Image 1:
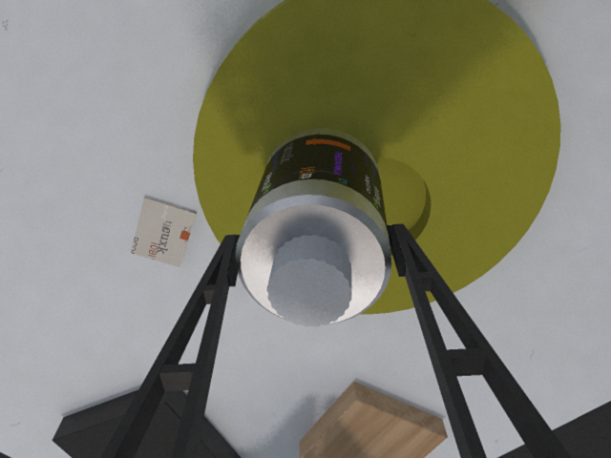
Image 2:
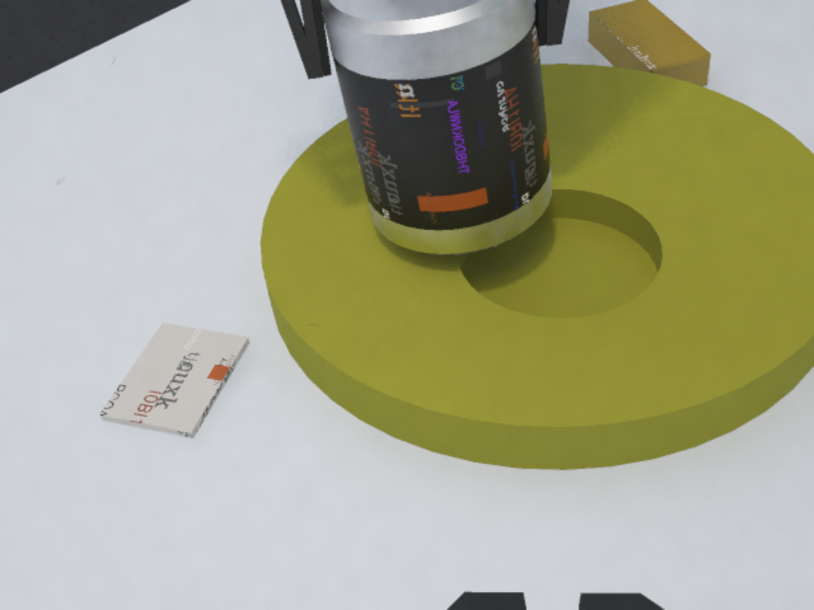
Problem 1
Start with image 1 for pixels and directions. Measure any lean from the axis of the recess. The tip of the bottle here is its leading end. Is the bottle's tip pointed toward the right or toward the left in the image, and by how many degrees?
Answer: Toward the right, 5°

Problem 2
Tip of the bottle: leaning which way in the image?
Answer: Right

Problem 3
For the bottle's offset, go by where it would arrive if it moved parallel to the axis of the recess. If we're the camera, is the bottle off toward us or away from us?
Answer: toward us

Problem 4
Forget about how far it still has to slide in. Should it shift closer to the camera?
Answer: No

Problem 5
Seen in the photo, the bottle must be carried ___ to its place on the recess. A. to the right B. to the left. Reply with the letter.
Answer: A

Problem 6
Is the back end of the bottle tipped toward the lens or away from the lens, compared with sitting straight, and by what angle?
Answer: Toward the lens, 2°

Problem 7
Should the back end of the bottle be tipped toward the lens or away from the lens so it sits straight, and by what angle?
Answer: Away from the lens, 2°
